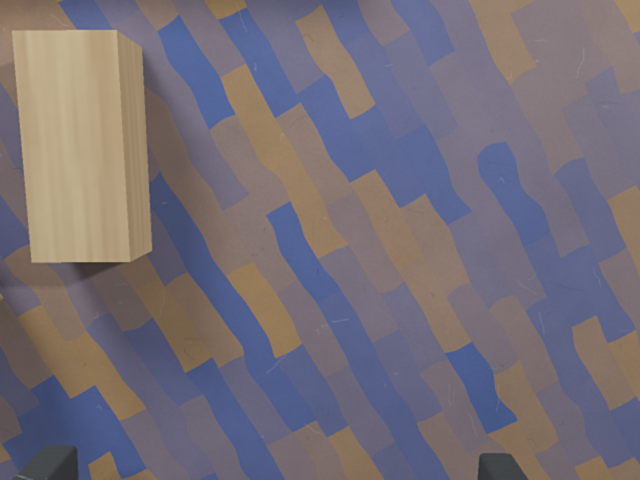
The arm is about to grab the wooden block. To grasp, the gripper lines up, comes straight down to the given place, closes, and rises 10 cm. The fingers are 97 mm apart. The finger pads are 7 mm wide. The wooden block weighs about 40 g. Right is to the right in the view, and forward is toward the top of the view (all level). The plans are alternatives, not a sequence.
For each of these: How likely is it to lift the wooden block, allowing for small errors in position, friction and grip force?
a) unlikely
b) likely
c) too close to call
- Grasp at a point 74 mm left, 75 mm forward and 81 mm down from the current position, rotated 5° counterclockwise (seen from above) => b
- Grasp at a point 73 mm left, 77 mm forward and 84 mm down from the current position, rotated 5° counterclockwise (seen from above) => b
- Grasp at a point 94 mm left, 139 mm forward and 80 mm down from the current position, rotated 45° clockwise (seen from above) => a
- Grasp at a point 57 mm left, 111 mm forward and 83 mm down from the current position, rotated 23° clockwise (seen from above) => a
